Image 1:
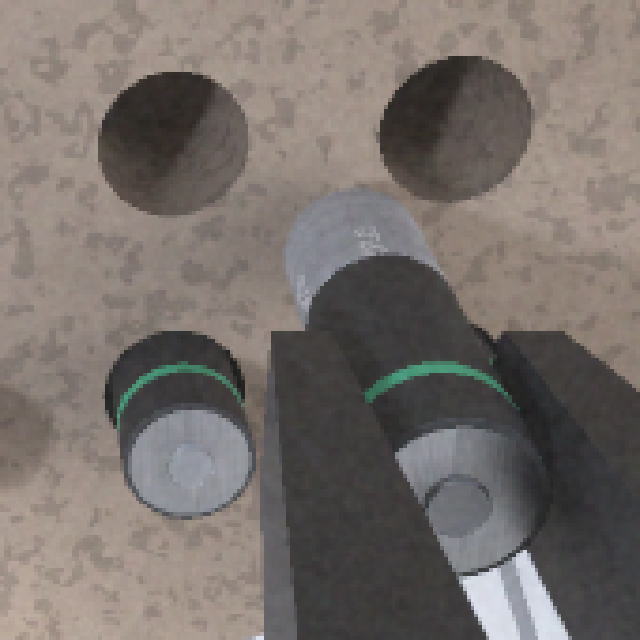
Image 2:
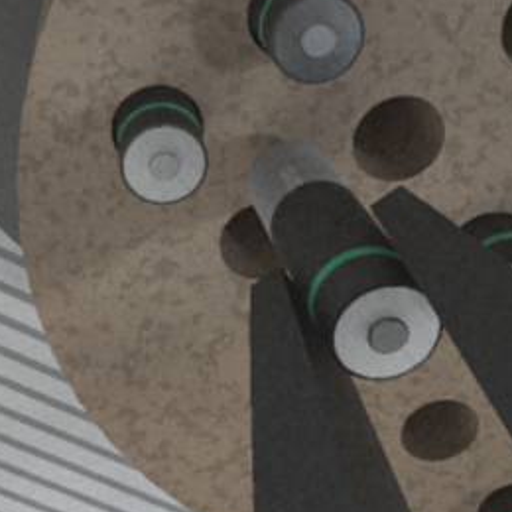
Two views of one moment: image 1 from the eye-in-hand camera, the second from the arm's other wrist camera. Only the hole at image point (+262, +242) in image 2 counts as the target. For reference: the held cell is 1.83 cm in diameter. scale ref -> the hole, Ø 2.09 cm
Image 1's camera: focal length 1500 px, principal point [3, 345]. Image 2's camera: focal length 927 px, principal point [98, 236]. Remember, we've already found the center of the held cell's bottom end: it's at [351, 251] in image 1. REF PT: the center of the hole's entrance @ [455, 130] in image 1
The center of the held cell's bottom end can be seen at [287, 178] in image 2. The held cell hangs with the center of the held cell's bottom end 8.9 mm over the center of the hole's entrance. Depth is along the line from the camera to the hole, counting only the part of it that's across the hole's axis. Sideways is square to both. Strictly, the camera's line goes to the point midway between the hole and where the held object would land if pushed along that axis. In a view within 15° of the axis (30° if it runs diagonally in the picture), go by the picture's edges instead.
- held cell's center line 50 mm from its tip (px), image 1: [424, 428]
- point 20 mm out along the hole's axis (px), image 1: [499, 179]
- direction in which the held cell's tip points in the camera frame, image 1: [0.05, -0.43, 0.90]
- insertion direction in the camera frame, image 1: [0.00, -0.43, 0.90]
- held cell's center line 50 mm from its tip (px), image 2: [357, 287]
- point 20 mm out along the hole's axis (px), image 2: [278, 284]
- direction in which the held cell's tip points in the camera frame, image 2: [-0.05, -0.43, 0.90]
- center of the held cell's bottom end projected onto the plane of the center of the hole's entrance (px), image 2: [280, 163]
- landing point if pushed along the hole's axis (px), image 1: [338, 228]
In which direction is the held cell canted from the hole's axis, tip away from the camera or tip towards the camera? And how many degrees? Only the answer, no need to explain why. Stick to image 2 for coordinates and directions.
away, 1 degree
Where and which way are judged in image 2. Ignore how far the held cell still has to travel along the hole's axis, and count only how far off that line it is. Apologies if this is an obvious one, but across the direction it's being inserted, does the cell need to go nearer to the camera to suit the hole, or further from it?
further
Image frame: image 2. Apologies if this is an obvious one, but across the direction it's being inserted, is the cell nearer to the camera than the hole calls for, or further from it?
nearer
